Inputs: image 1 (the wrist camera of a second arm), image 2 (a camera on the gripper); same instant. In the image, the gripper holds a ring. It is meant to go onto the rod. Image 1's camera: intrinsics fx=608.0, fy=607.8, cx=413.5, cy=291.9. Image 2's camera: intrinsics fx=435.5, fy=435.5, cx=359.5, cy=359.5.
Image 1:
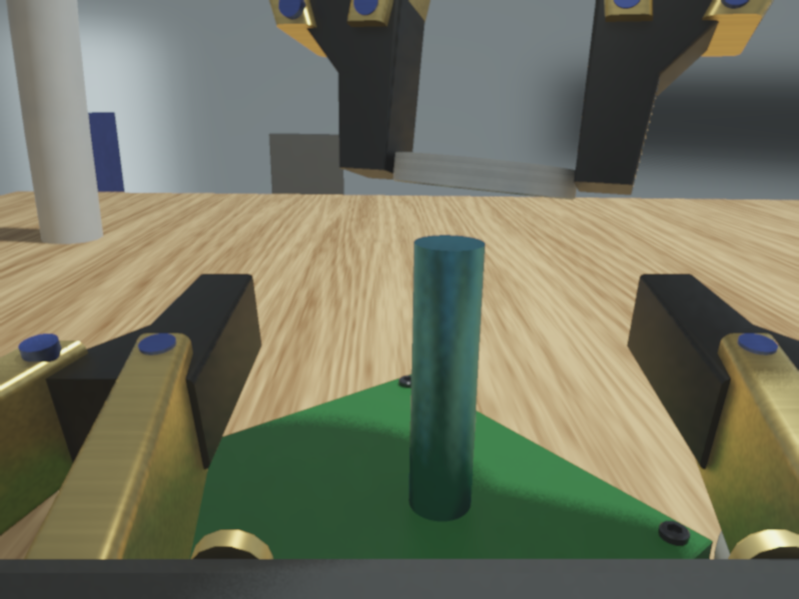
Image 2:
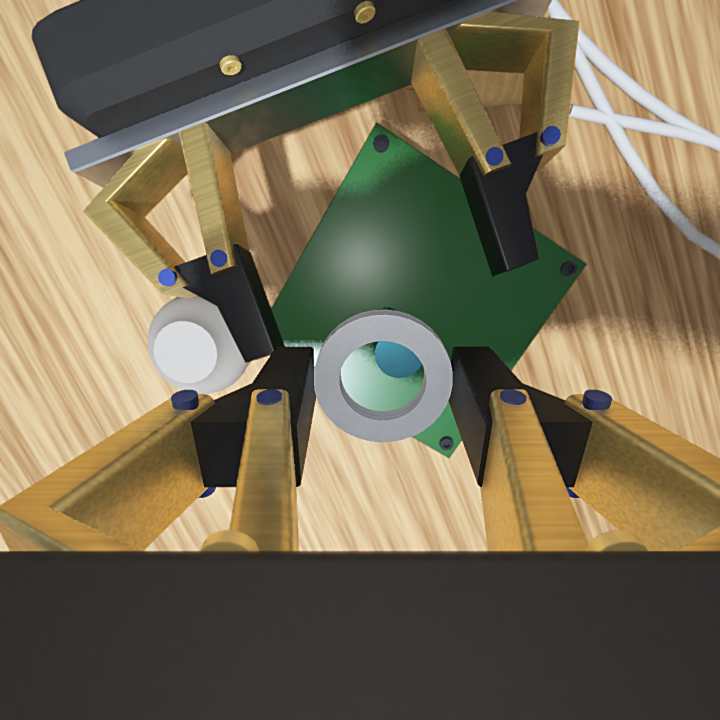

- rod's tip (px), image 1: (449, 242)
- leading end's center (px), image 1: (482, 190)
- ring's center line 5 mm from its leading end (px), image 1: (486, 162)
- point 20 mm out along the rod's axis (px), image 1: (453, 132)
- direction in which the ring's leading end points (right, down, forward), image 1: [-0.10, 0.98, 0.18]
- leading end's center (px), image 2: (382, 374)
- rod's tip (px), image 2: (399, 354)
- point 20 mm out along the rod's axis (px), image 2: (407, 372)
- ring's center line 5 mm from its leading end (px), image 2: (382, 382)
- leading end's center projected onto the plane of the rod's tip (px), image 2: (380, 365)
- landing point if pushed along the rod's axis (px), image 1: (480, 241)

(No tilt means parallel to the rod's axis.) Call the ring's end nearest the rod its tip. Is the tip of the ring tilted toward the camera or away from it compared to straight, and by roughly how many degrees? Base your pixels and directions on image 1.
Toward the camera, 7.4°

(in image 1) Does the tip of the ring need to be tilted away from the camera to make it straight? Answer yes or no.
yes

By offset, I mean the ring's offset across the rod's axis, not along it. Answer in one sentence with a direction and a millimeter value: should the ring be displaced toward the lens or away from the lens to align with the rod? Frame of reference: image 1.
It should be displaced 2 mm toward the lens.

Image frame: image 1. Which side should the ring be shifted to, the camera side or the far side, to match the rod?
The camera side, 2 mm.

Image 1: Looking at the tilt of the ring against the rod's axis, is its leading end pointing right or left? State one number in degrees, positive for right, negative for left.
-4.2

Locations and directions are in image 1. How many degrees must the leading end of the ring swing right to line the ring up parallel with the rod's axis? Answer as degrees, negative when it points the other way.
+4.2

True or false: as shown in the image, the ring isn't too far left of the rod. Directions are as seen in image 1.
True

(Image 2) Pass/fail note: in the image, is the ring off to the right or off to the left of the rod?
Off to the left

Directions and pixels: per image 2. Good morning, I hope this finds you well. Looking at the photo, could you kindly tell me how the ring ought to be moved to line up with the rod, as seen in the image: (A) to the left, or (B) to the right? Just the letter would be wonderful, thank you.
B

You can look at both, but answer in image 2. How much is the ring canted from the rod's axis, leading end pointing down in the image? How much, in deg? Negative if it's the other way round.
-8.2

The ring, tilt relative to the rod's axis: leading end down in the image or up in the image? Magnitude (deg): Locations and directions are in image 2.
up, 8.2°
